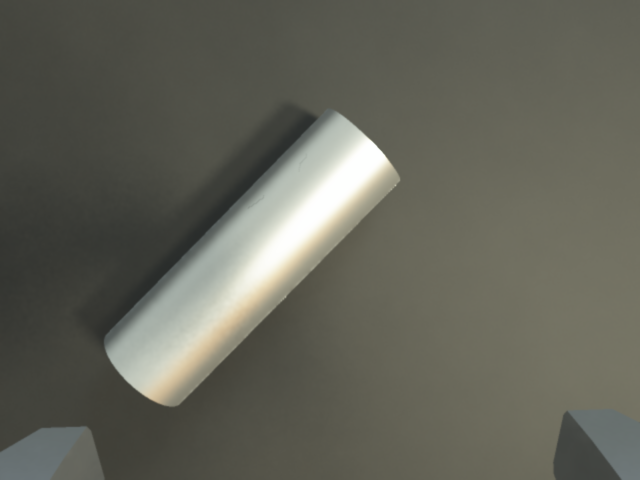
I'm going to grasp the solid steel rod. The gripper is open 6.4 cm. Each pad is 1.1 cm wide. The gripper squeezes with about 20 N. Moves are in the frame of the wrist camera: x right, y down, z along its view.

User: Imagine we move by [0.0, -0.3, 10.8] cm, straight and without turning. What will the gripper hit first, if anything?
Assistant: The solid steel rod

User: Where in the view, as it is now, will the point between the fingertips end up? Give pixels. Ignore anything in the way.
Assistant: [323, 317]

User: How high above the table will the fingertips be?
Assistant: 1.2 cm
